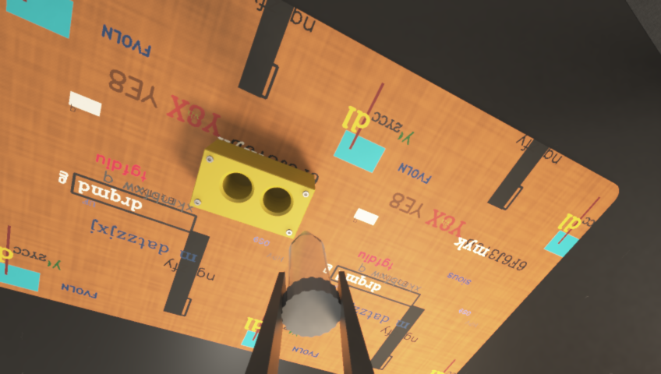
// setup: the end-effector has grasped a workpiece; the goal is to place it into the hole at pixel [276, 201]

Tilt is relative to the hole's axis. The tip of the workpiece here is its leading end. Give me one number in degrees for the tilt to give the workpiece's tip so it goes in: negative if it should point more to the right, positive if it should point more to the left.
-3°
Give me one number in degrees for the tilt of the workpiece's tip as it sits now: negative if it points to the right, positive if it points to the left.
+3°
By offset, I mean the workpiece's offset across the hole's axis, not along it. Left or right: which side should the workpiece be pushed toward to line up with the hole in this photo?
left
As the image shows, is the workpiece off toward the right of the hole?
Yes
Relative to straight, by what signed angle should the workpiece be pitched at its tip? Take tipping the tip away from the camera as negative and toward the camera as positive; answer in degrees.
+2°
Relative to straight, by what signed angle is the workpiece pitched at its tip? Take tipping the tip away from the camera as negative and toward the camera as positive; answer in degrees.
-2°
